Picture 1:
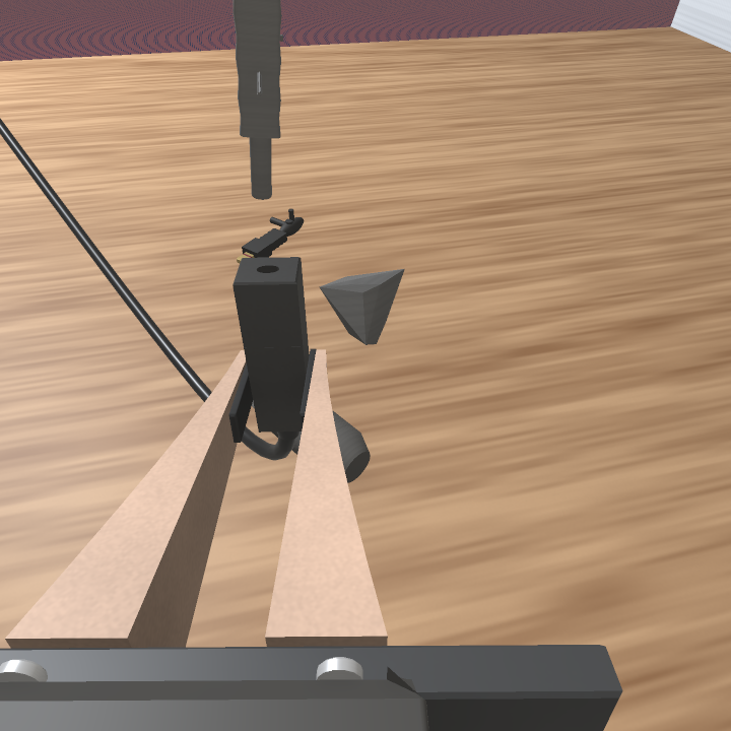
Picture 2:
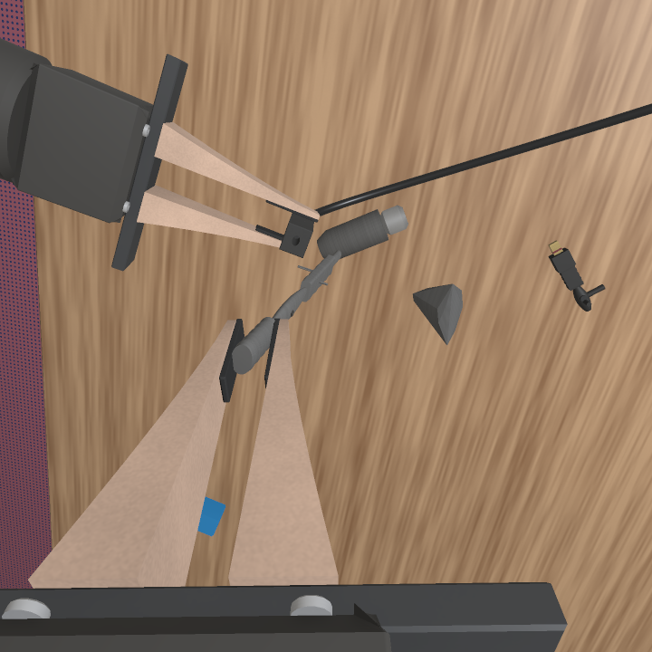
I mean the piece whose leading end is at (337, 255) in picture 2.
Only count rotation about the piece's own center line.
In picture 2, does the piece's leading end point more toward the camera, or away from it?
away
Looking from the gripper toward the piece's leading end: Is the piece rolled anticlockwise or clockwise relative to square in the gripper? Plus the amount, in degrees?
clockwise, 15.5°
